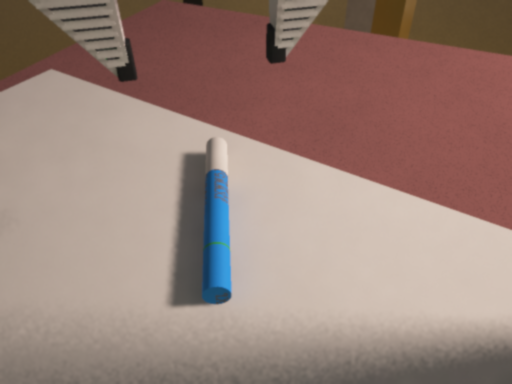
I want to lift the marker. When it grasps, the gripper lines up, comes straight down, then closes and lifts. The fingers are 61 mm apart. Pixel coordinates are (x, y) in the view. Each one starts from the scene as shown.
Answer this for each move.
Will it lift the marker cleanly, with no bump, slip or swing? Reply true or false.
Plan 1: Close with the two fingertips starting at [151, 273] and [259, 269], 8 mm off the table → true
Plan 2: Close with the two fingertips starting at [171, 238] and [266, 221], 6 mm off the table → true
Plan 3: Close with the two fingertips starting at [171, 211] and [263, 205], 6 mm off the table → true
